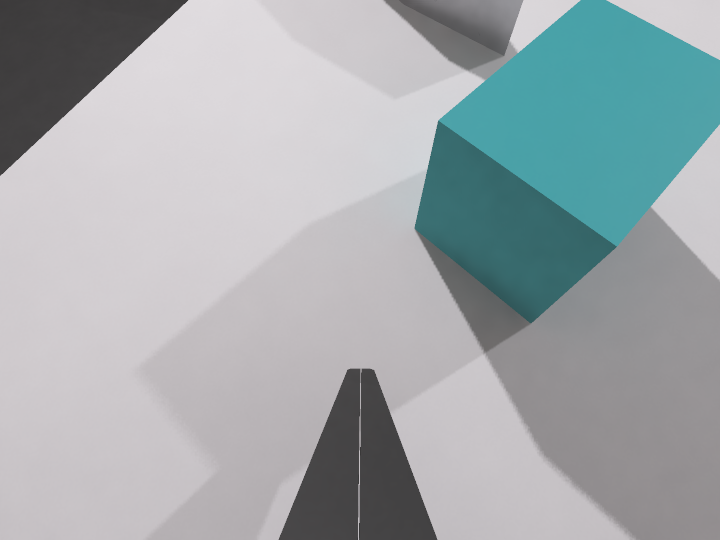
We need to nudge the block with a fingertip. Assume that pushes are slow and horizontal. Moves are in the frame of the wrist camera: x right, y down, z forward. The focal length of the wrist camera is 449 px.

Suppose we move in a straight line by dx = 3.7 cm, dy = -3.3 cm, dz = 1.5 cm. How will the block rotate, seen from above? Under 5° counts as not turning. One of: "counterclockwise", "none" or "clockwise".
none
